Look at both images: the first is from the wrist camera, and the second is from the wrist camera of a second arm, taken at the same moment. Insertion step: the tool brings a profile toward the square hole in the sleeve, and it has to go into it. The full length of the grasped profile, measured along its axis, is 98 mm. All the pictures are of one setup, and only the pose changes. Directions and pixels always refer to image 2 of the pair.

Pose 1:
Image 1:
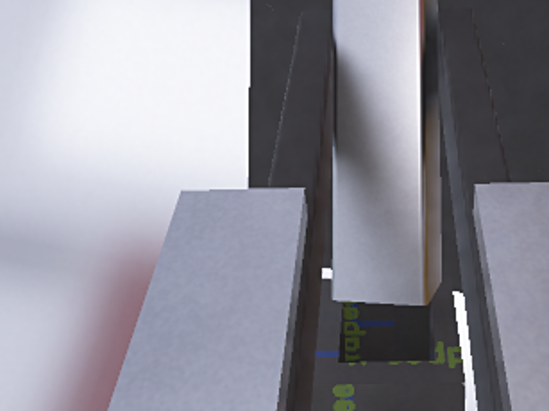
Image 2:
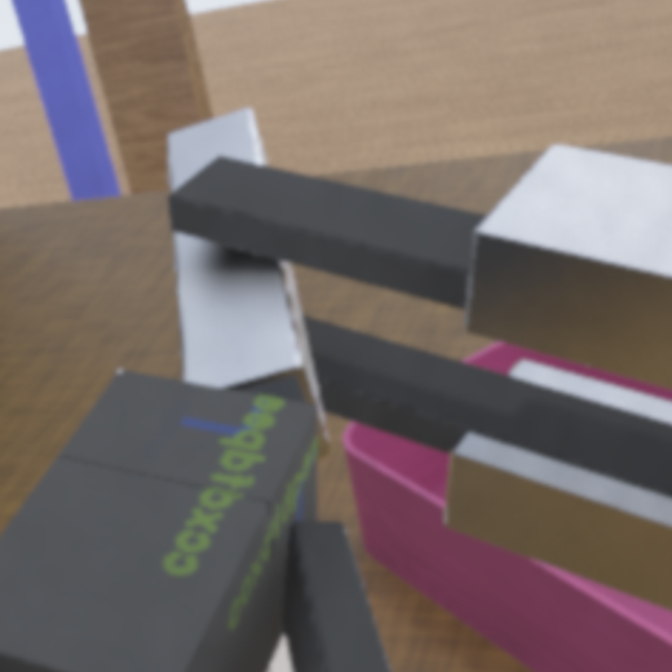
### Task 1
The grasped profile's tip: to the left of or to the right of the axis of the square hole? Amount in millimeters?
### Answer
right, 2.3 mm
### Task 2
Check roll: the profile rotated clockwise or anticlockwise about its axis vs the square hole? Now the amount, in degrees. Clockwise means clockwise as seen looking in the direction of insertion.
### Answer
clockwise, 14°
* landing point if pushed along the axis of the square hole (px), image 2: (234, 471)
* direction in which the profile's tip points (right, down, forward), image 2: [0.00, 0.66, -0.76]
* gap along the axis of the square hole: 11.4 mm

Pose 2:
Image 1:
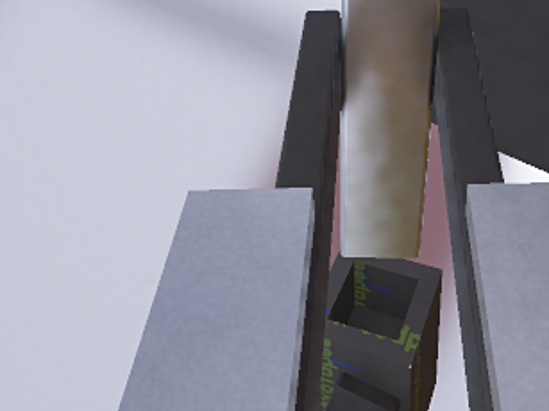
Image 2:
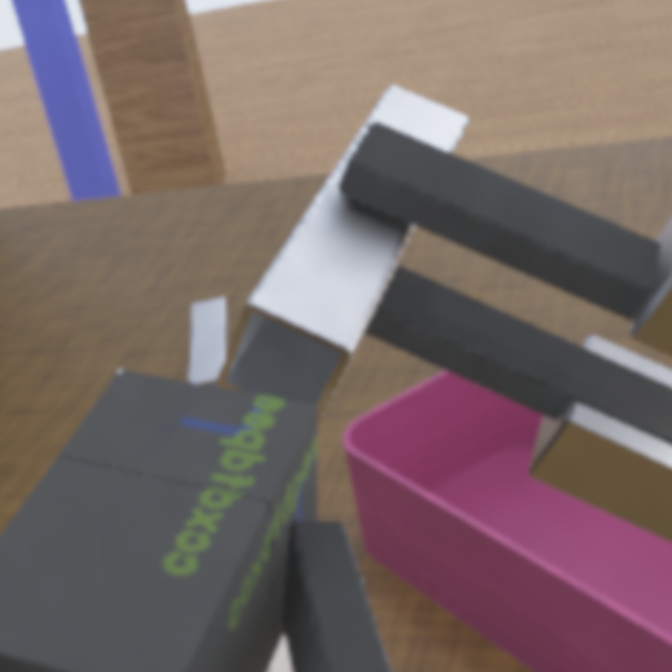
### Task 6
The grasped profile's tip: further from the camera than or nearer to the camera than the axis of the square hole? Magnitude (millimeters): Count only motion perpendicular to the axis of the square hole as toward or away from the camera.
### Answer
further, 1.8 mm
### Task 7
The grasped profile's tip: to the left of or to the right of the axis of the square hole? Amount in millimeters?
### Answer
right, 0.8 mm
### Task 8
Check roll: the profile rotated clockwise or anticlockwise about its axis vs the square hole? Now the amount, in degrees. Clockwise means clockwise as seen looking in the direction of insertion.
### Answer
anticlockwise, 20°
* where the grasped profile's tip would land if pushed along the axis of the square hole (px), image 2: (221, 475)
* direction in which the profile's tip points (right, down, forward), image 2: [-0.41, 0.61, -0.68]
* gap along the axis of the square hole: 29.4 mm

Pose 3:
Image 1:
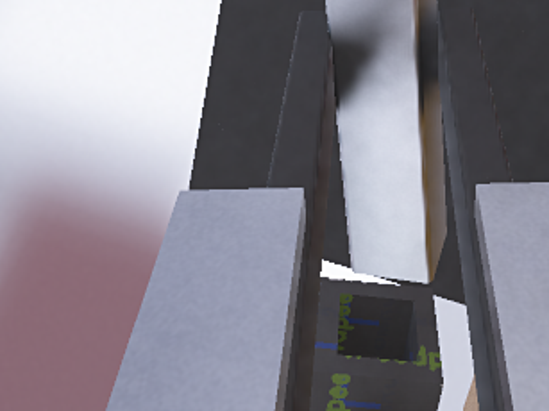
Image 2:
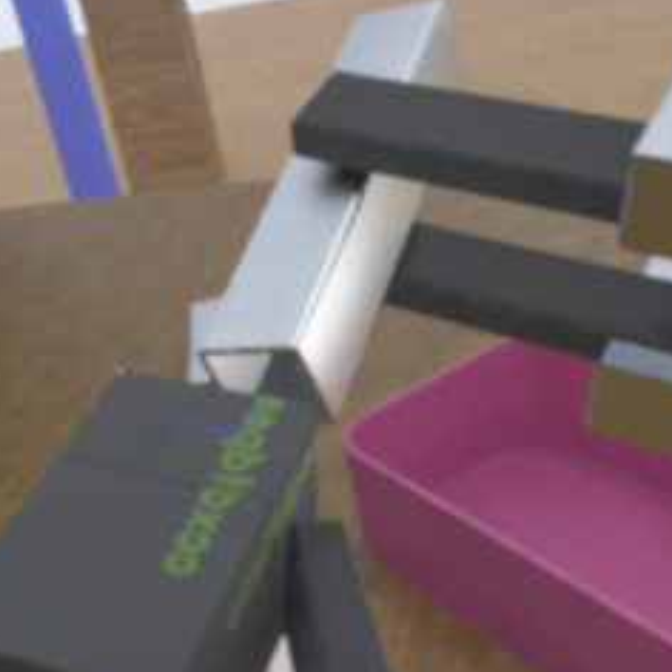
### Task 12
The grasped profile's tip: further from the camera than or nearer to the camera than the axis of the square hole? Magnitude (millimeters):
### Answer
further, 2.3 mm
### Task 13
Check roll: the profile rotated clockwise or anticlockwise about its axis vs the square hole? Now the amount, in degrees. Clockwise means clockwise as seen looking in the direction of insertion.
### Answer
clockwise, 17°
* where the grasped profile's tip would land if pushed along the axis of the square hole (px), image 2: (217, 475)
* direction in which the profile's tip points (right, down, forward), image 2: [-0.38, 0.78, -0.50]
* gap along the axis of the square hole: 23.6 mm

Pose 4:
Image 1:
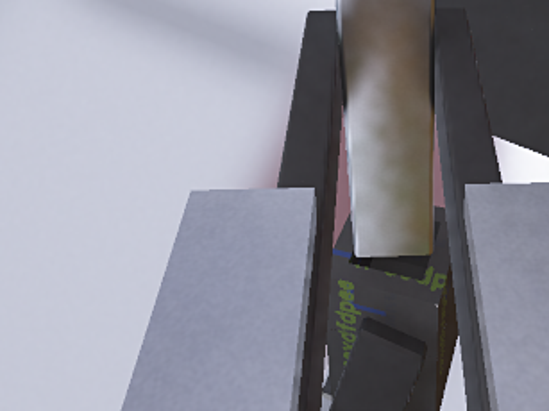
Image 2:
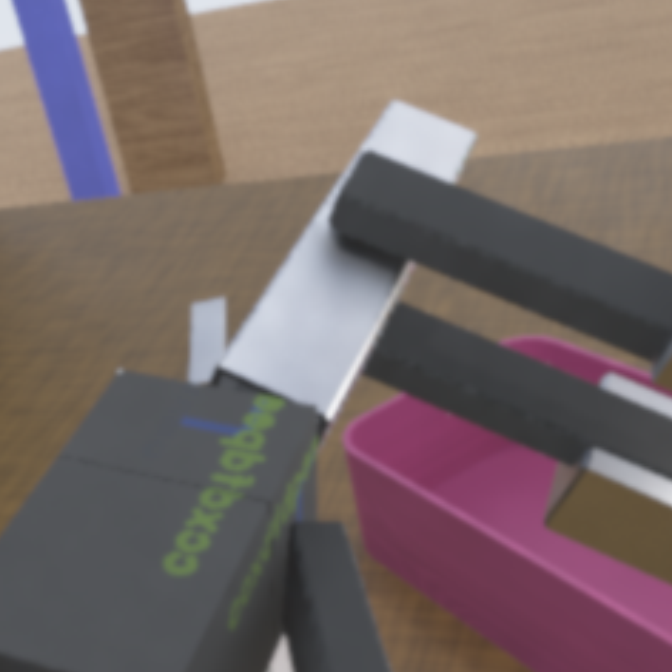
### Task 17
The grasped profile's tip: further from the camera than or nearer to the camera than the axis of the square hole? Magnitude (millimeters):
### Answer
nearer, 1.0 mm
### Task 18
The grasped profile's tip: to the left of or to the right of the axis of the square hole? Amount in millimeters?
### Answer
right, 2.4 mm
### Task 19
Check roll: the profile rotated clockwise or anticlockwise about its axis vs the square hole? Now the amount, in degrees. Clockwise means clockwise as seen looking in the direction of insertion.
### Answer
anticlockwise, 18°
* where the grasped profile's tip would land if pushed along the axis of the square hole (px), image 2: (236, 469)
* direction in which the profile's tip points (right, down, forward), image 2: [-0.43, 0.64, -0.64]
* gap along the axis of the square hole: 9.4 mm
